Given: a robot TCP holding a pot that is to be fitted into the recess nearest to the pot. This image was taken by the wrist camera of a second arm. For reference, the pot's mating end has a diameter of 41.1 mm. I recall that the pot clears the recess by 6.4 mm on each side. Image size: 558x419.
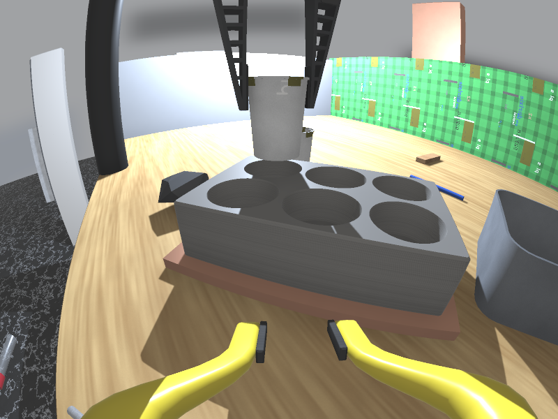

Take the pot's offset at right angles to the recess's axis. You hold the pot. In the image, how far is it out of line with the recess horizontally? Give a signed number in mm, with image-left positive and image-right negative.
-3.3 mm
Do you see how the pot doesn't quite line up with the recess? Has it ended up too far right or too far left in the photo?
It's ended up too far right.
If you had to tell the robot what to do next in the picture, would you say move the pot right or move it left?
I'd say move it left.
